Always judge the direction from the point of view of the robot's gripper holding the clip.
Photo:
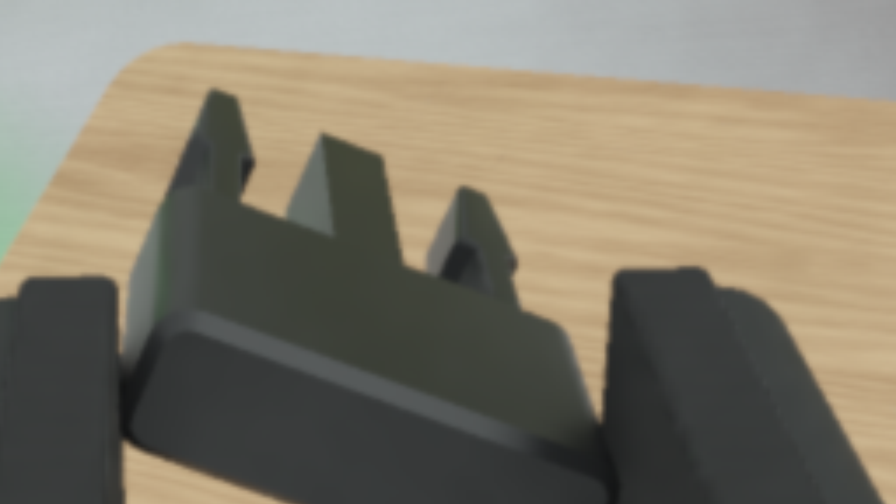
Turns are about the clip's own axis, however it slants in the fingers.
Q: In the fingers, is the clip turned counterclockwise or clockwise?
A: Clockwise
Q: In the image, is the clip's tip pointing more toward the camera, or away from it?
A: Away
